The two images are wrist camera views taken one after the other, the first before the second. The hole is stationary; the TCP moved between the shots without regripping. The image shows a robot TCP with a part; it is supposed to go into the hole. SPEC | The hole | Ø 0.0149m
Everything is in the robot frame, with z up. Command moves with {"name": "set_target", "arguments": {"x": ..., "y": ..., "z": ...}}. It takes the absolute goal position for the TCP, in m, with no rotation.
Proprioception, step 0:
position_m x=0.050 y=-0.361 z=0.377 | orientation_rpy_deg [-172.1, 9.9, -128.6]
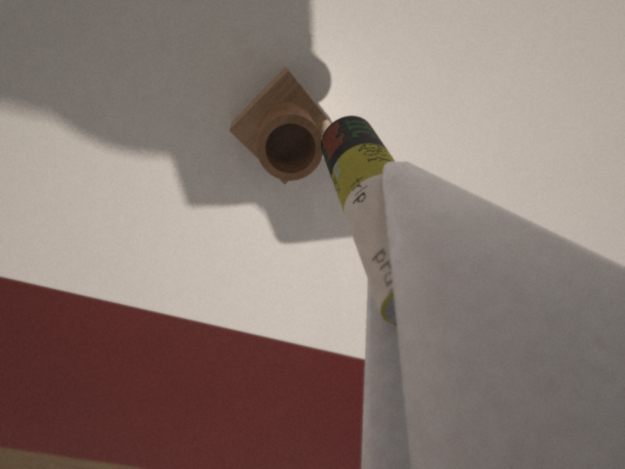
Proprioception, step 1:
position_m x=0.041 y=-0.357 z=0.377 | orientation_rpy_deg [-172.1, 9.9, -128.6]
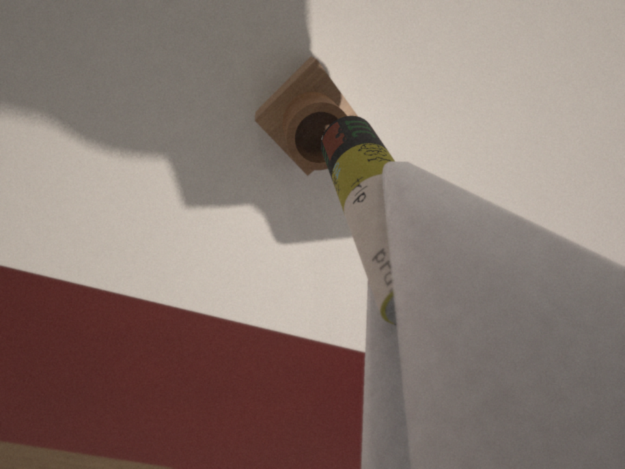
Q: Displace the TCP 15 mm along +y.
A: {"name": "set_target", "arguments": {"x": 0.041, "y": -0.342, "z": 0.377}}
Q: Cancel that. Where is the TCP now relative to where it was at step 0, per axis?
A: x=-0.009 y=0.004 z=0.000
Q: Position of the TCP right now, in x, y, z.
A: x=0.041 y=-0.357 z=0.377
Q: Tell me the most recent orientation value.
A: [-172.1, 9.9, -128.6]
